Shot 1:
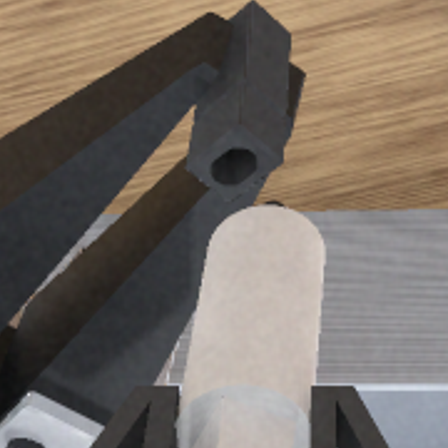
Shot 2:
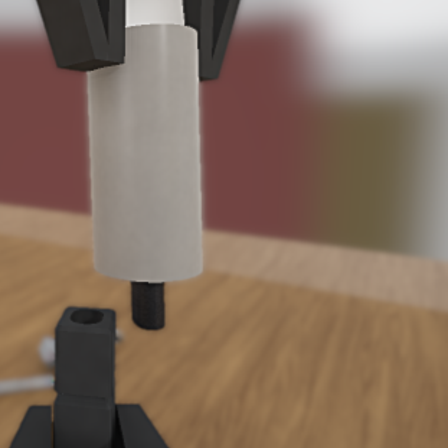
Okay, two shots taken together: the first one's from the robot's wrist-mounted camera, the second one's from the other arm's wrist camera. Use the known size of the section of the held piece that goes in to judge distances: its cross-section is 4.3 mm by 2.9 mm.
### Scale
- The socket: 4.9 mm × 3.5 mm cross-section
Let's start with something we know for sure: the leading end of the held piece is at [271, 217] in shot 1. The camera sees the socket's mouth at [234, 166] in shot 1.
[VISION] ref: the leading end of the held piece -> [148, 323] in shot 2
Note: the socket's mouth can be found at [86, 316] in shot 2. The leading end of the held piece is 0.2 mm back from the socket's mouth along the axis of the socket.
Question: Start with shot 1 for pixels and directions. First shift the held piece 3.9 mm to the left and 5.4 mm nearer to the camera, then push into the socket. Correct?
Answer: Not yet. Swing the held piece's rear end 2 deg to the right, pivoting on its tip. Roll it 22 deg clockwise, as seen from its rear end. Then make that move, and guide it straight in.
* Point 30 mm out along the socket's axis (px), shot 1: [206, 407]
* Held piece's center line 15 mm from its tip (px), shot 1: [257, 323]
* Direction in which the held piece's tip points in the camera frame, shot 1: [0.03, -0.62, 0.78]
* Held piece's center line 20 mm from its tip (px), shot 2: [142, 125]
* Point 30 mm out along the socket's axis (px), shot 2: [88, 33]
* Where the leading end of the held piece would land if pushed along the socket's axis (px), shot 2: [148, 325]
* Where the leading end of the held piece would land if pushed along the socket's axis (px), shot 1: [271, 215]
